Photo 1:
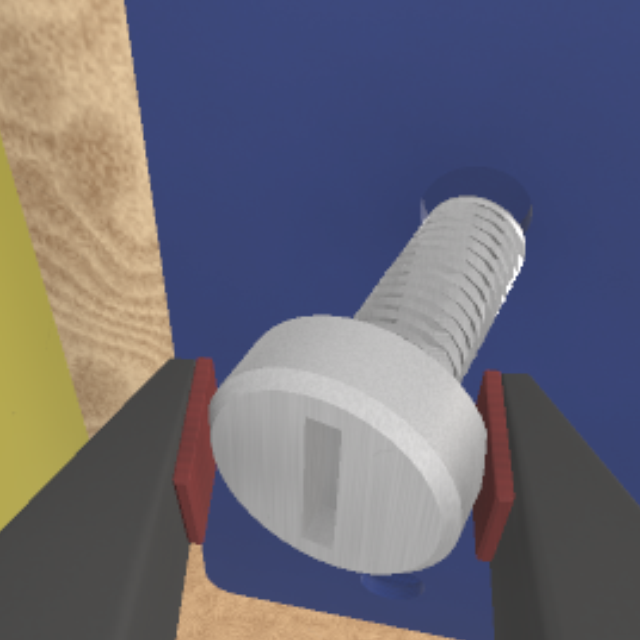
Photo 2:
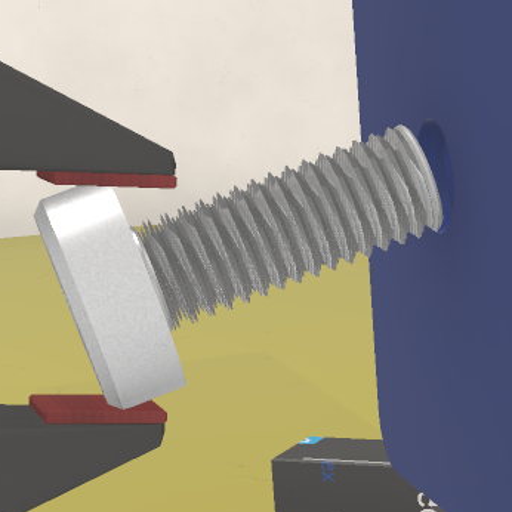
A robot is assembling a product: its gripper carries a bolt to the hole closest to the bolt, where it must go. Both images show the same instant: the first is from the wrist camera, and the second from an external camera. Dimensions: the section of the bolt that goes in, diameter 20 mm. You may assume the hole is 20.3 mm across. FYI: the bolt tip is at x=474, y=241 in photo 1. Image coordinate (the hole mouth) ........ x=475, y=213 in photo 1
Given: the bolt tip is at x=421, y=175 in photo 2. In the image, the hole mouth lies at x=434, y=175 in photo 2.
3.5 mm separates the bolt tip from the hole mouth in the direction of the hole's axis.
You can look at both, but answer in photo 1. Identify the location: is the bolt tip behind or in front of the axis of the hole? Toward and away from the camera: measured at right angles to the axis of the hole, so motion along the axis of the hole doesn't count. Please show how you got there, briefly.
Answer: Photo 1: tip at x=474, y=241, hole at x=475, y=213
Photo 2: tip at x=421, y=175, hole at x=434, y=175
Let g be the gap along the axis, d the offset away from photo 1's camera, and s the offset to the right in photo 1
s ≈ 0.4 mm
In photo 1 it looks 5.1 mm out along the axis: 0.59 g + 0.81 d = 5.1
In photo 2 it looks 2.1 mm out along the axis: 0.95 g - 0.31 d - 0.01 s = 2.1
Solving: g = 3.4 mm, d = 3.8 mm
Answer: behind

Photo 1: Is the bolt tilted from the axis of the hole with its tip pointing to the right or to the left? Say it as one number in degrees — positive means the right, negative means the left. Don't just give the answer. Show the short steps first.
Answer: Tip at x=474, y=241
50 mm back along its center line: x=363, y=418
If it were straight, that would be at x=451, y=457
The difference has a component of 90.3 px to the left
At about 6.98 px/mm, that's 90.3 / 6.98 = 12.9 mm
Its back end leans asin(12.9 / 50) = 15° that way, so its tip points to the right
Answer: 15

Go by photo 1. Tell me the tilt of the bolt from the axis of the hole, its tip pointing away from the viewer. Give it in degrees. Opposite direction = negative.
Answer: 5
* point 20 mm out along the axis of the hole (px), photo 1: x=467, y=285
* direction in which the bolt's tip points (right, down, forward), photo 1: [0.46, -0.62, 0.64]
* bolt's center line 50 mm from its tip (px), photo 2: x=150, y=279
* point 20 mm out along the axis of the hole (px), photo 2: x=324, y=187
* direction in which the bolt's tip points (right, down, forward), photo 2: [0.92, -0.36, 0.15]
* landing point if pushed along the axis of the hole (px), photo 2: x=440, y=174
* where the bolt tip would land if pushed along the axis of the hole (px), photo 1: x=475, y=230

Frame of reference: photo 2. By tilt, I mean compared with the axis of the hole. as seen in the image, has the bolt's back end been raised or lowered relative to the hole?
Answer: it's been lowered.

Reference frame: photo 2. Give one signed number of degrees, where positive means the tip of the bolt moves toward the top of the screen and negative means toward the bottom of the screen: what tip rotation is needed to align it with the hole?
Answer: -15
